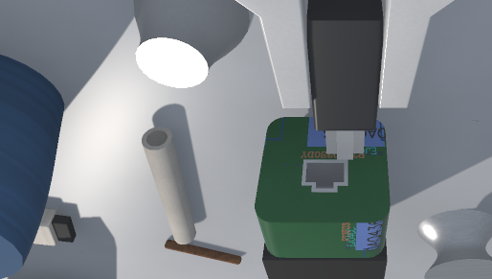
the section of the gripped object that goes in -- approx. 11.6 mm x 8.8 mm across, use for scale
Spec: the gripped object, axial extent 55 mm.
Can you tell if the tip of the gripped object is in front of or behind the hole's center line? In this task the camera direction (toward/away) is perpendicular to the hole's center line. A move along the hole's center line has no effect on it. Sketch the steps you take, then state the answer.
Tip at [345, 145], hole at [325, 172]
Gap along the axis ≈ 6.7 mm
Pushed straight in, it lands at [345, 157]
Its miss has a component of 14.5 px away from the viewer
Scale that way ≈ 2.64 px/mm
Offset = 14.5 / 2.64 = 5.5 mm
So: Behind
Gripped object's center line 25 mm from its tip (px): [345, 93]
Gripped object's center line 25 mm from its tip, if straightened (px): [345, 93]
